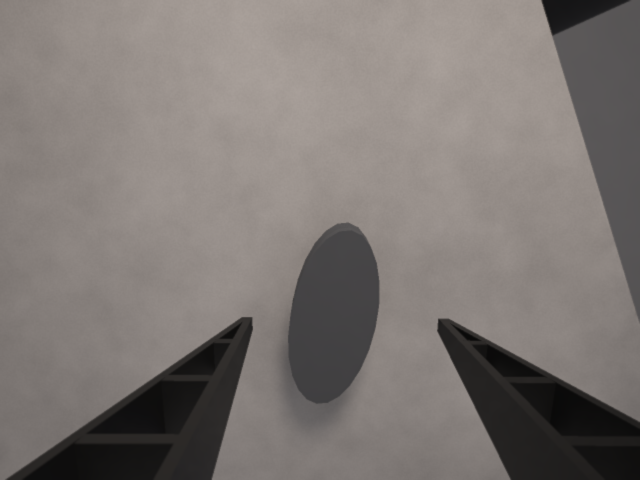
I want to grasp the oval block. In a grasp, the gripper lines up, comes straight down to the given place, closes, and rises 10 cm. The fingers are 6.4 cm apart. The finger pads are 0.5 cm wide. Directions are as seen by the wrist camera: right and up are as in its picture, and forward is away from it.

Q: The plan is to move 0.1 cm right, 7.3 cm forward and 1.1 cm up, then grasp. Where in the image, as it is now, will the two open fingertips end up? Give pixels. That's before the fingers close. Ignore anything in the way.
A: [276, 273] and [399, 274]

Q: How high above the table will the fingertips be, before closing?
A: 1.1 cm

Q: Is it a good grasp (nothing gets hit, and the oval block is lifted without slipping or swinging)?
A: Yes
